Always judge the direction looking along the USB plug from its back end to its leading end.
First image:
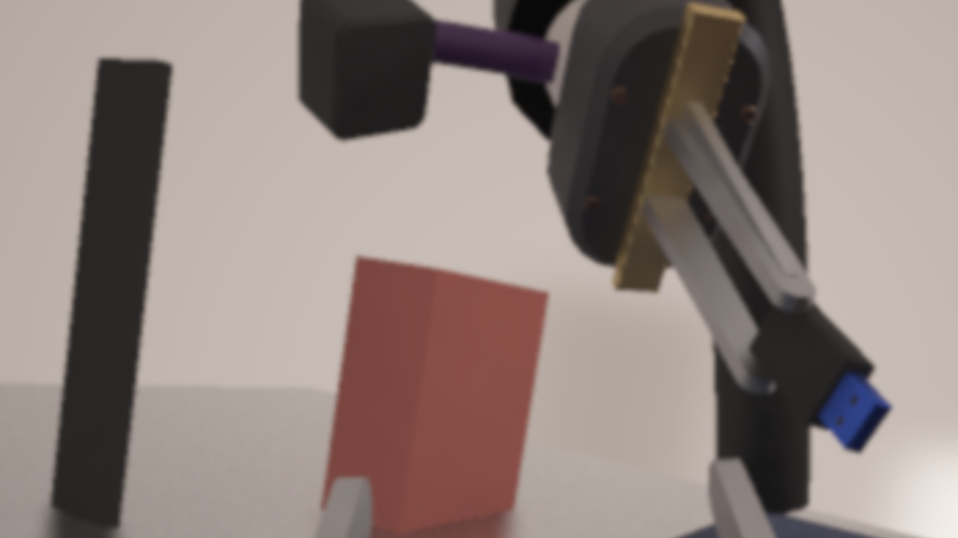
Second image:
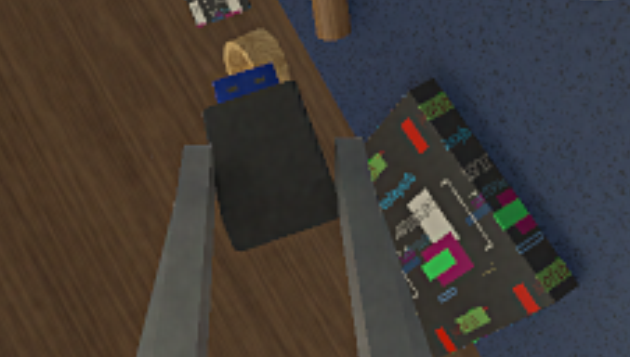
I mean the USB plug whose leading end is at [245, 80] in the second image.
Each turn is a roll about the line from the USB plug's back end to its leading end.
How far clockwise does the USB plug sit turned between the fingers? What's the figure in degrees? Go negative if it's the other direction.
-14

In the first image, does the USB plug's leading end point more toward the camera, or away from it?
Toward
